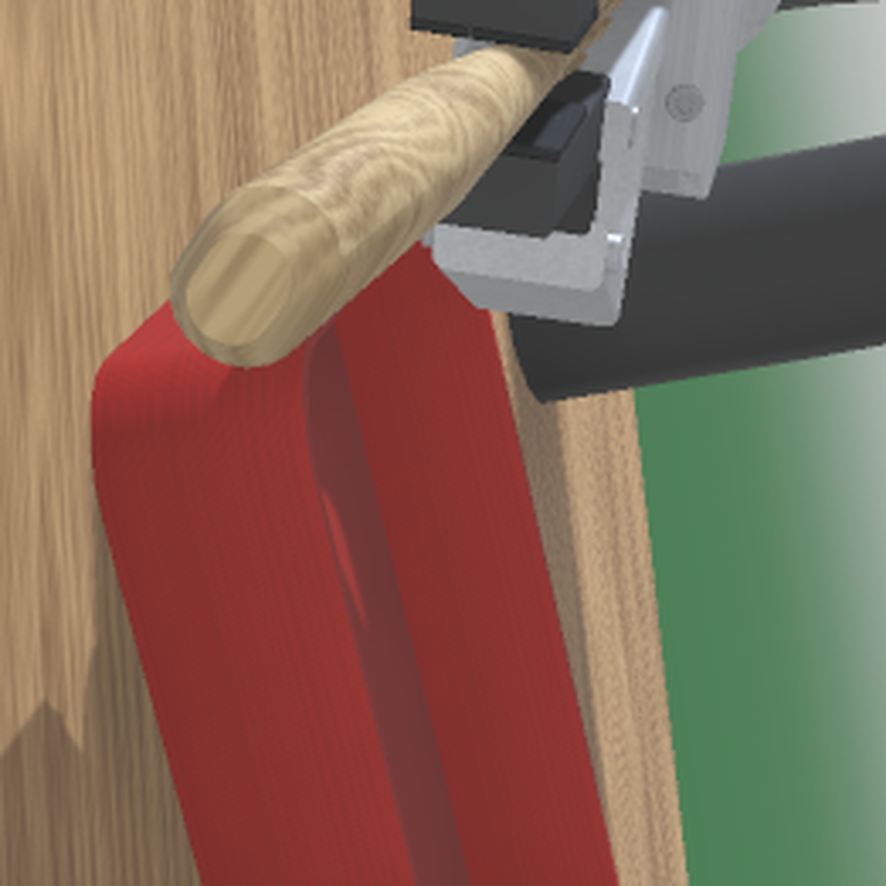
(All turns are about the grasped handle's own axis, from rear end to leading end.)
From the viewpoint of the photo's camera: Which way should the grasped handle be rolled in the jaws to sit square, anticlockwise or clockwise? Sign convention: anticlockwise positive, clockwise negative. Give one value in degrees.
28
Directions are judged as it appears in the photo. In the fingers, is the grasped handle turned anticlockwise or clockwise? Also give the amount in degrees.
clockwise, 28°
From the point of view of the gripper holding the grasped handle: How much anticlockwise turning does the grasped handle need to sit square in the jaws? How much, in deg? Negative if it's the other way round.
-28
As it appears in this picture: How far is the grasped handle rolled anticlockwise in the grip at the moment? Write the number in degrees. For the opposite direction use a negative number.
-28
